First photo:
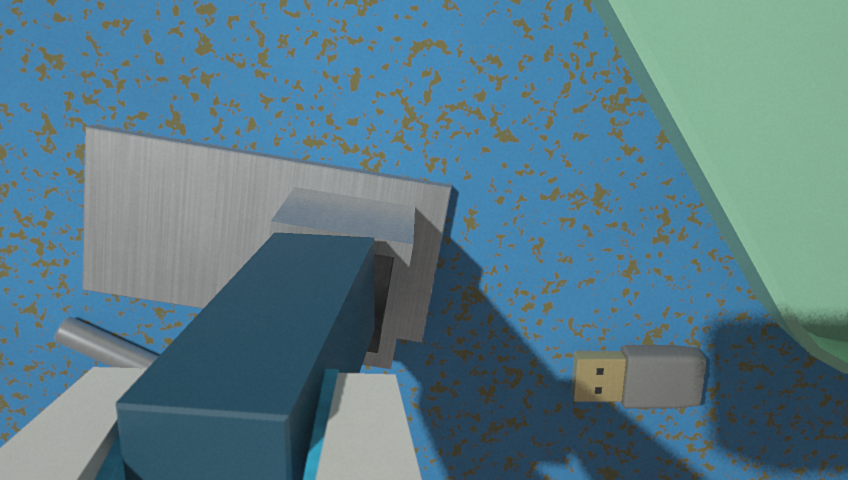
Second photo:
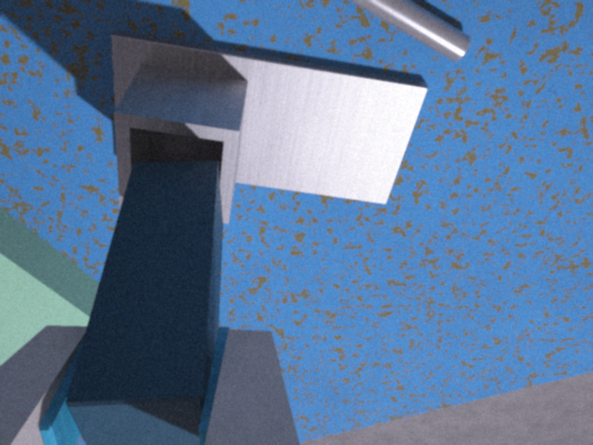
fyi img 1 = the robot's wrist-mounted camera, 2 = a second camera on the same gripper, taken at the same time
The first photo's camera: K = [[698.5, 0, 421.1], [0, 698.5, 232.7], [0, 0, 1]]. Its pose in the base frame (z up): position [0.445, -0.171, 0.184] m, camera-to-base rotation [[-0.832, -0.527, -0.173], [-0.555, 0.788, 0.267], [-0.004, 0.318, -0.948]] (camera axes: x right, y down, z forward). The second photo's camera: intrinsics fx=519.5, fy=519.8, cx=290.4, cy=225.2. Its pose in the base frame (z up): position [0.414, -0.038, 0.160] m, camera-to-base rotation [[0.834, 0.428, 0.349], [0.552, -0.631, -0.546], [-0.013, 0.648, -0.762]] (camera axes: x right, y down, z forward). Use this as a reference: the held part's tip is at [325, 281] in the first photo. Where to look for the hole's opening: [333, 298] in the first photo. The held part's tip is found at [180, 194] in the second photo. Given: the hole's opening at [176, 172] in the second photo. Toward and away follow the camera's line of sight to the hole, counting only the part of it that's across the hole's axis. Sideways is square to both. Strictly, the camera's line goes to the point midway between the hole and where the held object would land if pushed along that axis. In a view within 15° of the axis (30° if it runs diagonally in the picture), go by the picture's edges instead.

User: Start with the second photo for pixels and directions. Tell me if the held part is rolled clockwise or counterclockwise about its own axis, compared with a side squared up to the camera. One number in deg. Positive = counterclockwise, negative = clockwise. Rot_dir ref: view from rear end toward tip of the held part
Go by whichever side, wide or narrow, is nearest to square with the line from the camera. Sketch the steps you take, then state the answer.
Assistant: Across its tip, its midline runs from [142, 194] to [218, 193]
Square to the camera, that would run from [142, 188] to [218, 199]
So it's rolled about 13° counterclockwise
=> 13
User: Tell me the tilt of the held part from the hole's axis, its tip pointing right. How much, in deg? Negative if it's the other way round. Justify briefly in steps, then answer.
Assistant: Tip at [180, 194]
50 mm back along its center line: [154, 371]
If it were straight, that would be at [129, 370]
The difference has a component of 24.1 px right
At about 5.97 px/mm, that's 24.1 / 5.97 = 4.0 mm
Its rear end leans asin(4.0 / 50) = 5° that way, so its tip points left
=> -5
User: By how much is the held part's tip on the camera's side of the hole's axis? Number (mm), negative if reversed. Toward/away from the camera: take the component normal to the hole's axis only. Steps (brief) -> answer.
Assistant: The second photo: tip at [180, 194], hole at [176, 172]
The first photo: tip at [325, 281], hole at [333, 298]
Let g be the gap along the axis, d the offset away from the second photo's camera, and s the offset to the right in the second photo
s ≈ 2.6 mm
In the second photo it looks 4.5 mm out along the axis: 0.6 g + 0.8 d - 0.01 s = 4.5
In the first photo it looks -2.7 mm out along the axis: 0.42 g - 0.9 d - 0.06 s = -2.7
Solving: g = 2.3 mm, d = 3.9 mm
=> -3.9
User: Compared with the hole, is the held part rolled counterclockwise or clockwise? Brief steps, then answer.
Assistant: Across its tip, its midline runs from [142, 194] to [218, 193]
Matched to the hole, that would run from [142, 190] to [218, 197]
So it's rolled about 8° counterclockwise
=> Counterclockwise
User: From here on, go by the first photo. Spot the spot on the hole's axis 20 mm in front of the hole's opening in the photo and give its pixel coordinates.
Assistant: [318, 344]
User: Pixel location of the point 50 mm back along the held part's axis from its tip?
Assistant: [240, 427]
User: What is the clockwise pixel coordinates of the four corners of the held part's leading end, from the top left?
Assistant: [277, 233], [372, 238], [372, 326], [281, 321]
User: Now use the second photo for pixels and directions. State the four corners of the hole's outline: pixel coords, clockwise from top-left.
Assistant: [129, 127], [224, 141], [217, 212], [132, 201]
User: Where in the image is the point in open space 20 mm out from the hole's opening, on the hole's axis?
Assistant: [158, 226]
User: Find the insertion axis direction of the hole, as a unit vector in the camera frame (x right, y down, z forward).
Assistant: [0.01, -0.65, 0.76]
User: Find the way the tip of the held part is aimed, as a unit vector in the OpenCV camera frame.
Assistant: [-0.07, -0.65, 0.75]
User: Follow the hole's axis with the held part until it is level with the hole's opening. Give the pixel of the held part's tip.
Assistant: [182, 188]
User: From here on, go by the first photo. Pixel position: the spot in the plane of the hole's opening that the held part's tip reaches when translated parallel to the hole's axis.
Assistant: [327, 276]
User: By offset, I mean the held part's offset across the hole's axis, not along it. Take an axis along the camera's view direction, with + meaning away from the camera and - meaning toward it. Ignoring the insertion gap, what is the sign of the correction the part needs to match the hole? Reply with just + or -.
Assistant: +
